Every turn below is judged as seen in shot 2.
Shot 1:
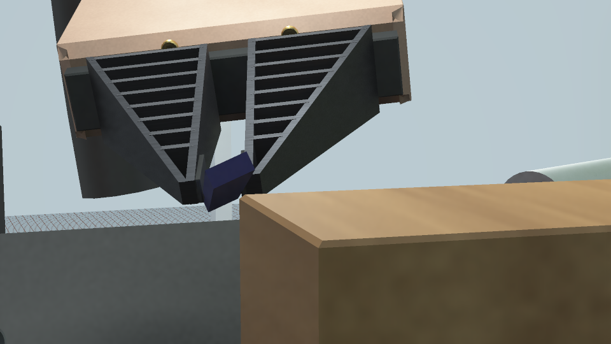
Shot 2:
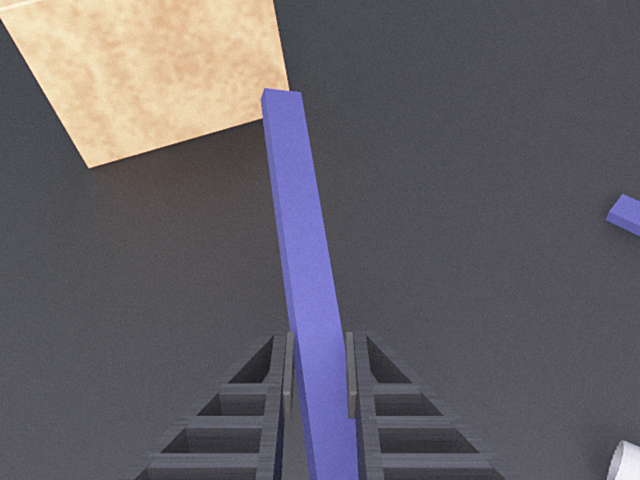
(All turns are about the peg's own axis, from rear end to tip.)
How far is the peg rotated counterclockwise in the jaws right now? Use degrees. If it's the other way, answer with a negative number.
-19

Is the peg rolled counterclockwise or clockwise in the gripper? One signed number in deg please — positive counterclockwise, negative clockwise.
-19
